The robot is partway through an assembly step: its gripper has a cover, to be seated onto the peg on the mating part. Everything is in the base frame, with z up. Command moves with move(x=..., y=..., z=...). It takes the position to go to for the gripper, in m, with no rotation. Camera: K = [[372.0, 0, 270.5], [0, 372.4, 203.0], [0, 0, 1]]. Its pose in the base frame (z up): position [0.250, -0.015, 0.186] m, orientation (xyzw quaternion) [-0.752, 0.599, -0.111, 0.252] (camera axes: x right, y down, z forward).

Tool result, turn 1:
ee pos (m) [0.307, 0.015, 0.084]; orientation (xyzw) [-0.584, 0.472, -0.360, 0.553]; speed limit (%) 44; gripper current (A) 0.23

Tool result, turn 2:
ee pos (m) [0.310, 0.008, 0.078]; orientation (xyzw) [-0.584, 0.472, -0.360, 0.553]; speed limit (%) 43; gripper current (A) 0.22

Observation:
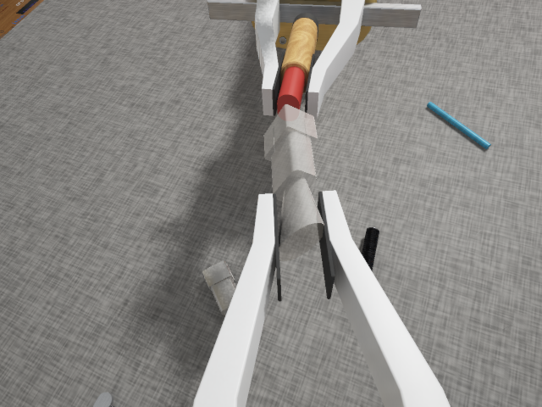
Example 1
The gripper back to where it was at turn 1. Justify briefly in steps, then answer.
Now at [0.310, 0.008, 0.078]
Move by [-0.003, 0.007, 0.006]
x: 0.310 - 0.003 = 0.307
y: 0.008 + 0.007 = 0.015
z: 0.078 + 0.006 = 0.084
Answer: move(x=0.307, y=0.015, z=0.084)
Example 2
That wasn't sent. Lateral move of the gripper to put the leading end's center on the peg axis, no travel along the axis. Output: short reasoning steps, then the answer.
Now at [0.310, 0.008, 0.078]
Move by [0.000, 0.002, 0.000]
x: 0.310 + 0.000 = 0.310
y: 0.008 + 0.002 = 0.010
z: 0.078 + 0.000 = 0.078
Answer: move(x=0.310, y=0.010, z=0.078)
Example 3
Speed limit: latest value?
43%
